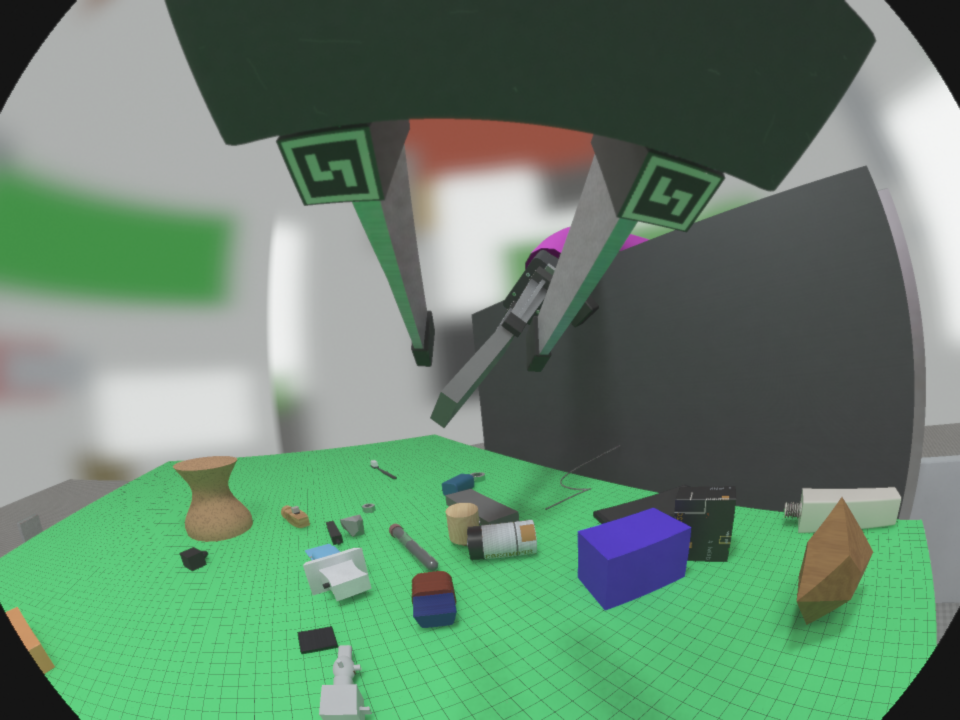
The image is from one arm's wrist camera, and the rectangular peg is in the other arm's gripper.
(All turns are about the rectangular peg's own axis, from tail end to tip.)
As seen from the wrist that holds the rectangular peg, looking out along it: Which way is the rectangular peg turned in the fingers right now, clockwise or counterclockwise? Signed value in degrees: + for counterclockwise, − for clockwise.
-7

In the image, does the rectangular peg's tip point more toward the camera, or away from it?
toward
